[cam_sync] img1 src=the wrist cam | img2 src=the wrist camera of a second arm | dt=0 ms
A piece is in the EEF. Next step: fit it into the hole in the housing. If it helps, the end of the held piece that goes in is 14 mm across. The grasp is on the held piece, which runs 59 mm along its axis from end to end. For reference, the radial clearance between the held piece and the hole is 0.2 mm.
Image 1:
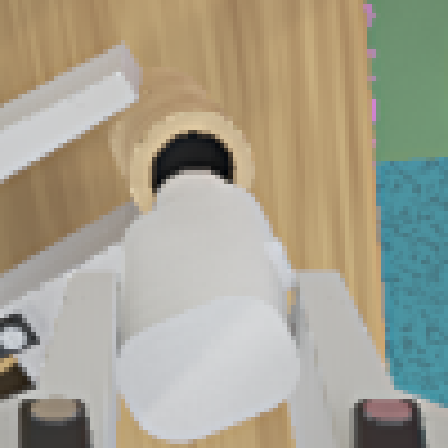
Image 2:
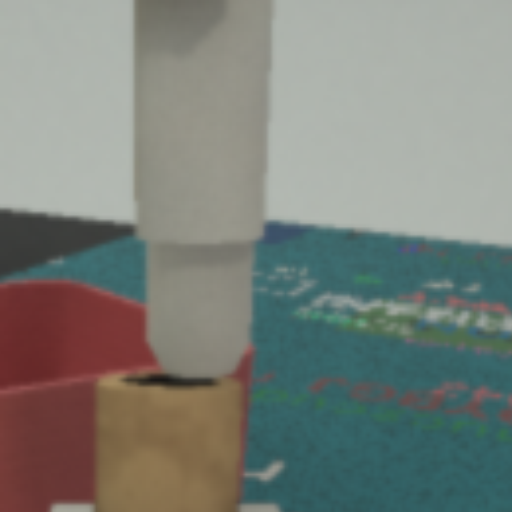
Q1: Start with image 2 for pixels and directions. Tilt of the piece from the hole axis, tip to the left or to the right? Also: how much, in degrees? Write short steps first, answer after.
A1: Tip at (198, 368)
30 mm back along its center line: (202, 138)
If it were straight, that would be at (207, 138)
The difference has a component of 5.6 px to the left
At about 7.71 px/mm, that's 5.6 / 7.71 = 0.7 mm
Its back end leans asin(0.7 / 30) = 1° that way, so its tip points to the right
=> right, 1°
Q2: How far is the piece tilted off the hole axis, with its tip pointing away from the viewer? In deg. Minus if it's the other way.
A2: 9
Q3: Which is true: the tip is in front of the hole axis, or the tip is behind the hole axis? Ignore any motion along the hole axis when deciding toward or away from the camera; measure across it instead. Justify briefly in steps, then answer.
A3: Image 2: tip at (198, 368), hole at (169, 380)
Image 1: tip at (194, 204), hole at (193, 174)
Let g be the gap along the axis, d the offset away from image 2's camera, and s the offset to the right in image 2
s ≈ 4.0 mm
In image 2 it looks 1.8 mm out along the axis: 0.99 g + 0.12 d = 1.8
In image 1 it looks -2.5 mm across the axis (right is positive): 1.0 d - 0.08 s = -2.5
Solving: g = 2.1 mm, d = -2.2 mm
=> in front
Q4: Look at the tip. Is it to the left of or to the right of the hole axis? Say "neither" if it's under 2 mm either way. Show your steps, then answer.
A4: Tip at (198, 368), hole at (169, 380)
Gap along the axis ≈ 2.0 mm
Pushed straight in, it lands at (198, 383)
Its miss has a component of 28.5 px to the right
Scale that way ≈ 7.11 px/mm
Offset = 28.5 / 7.11 = 4.0 mm
=> right
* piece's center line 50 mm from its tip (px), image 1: (205, 337)
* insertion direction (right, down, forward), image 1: [-0.17, -0.39, 0.90]
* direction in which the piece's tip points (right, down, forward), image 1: [-0.02, -0.45, 0.90]
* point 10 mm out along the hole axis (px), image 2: (172, 308)
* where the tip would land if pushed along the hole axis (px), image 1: (192, 201)
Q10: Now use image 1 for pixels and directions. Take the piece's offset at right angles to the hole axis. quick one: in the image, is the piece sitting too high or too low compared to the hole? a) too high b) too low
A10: b
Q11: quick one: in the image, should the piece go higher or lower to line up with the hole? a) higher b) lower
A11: a
